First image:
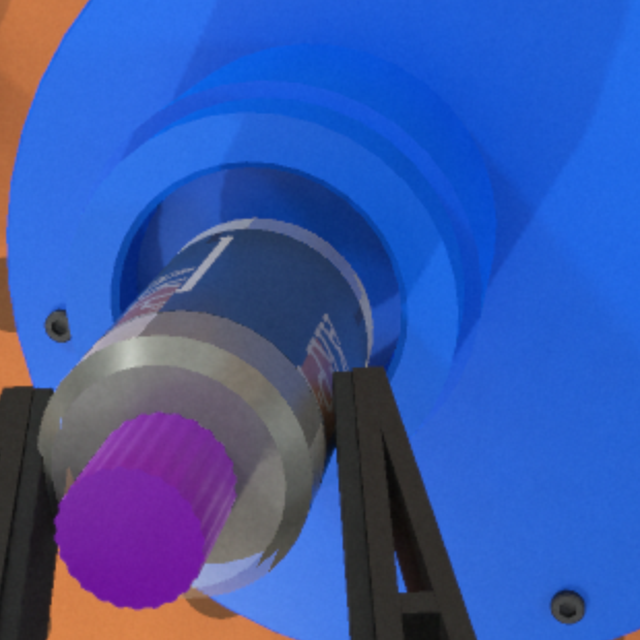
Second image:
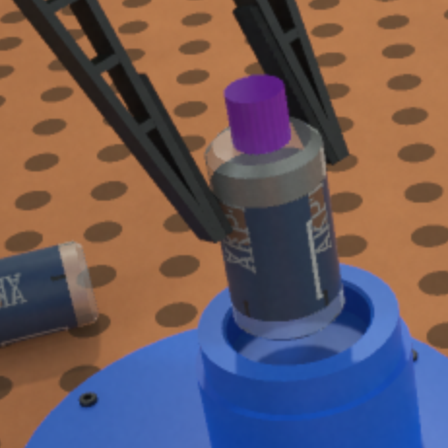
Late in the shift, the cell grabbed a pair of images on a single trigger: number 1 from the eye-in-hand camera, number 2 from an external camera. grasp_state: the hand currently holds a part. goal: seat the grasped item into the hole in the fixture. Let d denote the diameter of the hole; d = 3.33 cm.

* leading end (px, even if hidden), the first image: (265, 320)
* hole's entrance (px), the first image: (255, 309)
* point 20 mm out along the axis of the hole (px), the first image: (217, 368)
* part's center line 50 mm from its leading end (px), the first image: (151, 503)
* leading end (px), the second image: (289, 313)
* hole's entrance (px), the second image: (297, 318)
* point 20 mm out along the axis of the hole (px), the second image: (286, 244)
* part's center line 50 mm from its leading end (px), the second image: (258, 117)
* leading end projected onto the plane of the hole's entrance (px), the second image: (290, 319)
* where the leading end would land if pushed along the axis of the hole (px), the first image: (268, 315)
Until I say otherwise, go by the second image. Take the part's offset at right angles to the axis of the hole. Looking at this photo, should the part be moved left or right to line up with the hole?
It should be moved right.
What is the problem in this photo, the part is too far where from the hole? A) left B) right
A
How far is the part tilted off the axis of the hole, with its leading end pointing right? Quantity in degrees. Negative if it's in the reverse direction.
0
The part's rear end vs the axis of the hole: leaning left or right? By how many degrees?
0°
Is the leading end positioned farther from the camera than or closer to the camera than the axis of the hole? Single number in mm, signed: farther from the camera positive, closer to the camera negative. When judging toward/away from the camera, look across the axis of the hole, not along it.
0
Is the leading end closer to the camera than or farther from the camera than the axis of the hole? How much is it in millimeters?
0 mm
